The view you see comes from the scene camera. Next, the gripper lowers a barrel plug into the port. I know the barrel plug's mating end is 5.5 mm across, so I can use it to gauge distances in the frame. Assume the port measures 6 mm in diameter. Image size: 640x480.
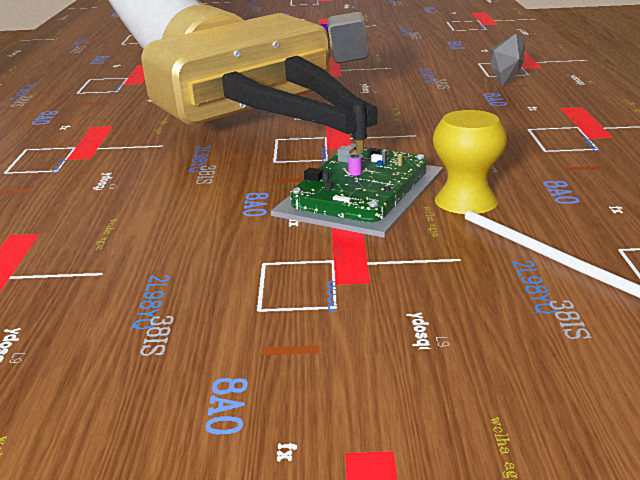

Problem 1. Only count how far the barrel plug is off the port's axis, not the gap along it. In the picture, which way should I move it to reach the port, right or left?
left
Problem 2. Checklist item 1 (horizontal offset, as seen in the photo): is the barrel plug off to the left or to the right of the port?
Right
